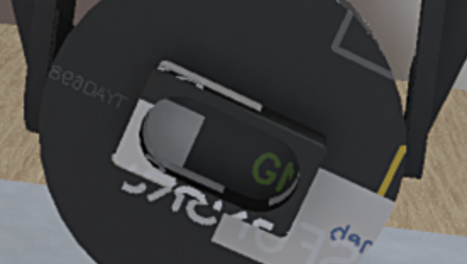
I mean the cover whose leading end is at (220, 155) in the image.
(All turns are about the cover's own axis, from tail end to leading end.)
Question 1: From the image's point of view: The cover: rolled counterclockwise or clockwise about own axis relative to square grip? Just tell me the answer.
clockwise

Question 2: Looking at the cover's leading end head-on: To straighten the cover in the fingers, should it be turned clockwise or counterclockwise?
counterclockwise

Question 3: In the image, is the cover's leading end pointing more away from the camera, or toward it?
toward

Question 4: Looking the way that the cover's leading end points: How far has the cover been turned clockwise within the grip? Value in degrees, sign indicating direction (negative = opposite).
-19

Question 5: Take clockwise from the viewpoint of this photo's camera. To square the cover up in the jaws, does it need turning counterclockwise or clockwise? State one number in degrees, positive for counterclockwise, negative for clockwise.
19
